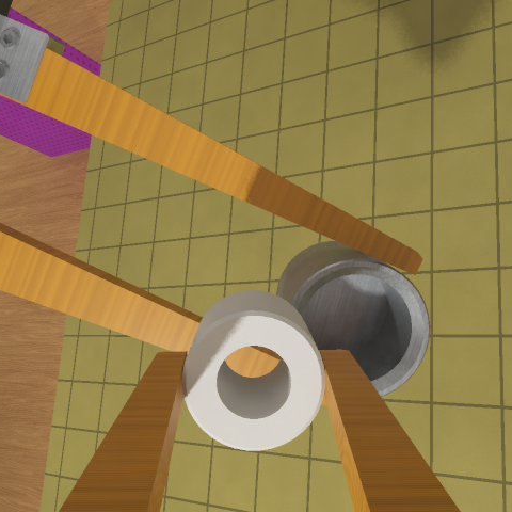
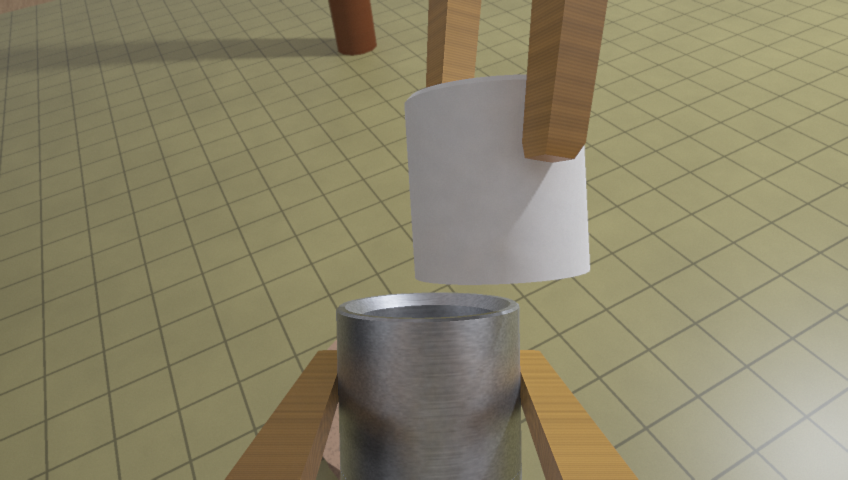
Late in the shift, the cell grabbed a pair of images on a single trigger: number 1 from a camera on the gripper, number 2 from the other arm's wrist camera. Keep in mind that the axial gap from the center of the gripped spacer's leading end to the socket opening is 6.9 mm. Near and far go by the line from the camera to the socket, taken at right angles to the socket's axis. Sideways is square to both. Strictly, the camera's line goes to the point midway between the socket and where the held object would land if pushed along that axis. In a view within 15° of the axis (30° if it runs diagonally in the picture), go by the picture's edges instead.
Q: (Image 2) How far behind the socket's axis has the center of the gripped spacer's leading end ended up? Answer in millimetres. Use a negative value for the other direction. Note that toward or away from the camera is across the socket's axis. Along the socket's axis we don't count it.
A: -19.2
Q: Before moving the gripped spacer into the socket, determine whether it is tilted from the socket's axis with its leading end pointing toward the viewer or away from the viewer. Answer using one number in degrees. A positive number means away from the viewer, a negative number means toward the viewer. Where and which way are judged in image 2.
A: 1
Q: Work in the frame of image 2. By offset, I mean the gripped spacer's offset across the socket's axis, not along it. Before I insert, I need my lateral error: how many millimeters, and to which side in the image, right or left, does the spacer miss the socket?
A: 11.1 mm, right
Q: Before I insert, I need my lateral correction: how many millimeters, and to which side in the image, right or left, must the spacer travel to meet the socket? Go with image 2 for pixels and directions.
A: 11.1 mm, left
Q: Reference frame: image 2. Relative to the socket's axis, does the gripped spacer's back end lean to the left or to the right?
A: left
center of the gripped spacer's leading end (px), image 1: (252, 347)
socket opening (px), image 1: (357, 331)
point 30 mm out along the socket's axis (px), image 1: (390, 378)
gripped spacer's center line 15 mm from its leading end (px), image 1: (253, 367)
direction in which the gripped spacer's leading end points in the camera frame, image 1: [0.00, -0.09, 1.00]
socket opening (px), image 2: (427, 303)
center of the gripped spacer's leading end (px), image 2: (500, 272)
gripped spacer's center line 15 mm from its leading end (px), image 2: (494, 160)
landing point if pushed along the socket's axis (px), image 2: (501, 323)
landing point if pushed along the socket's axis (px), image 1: (252, 338)
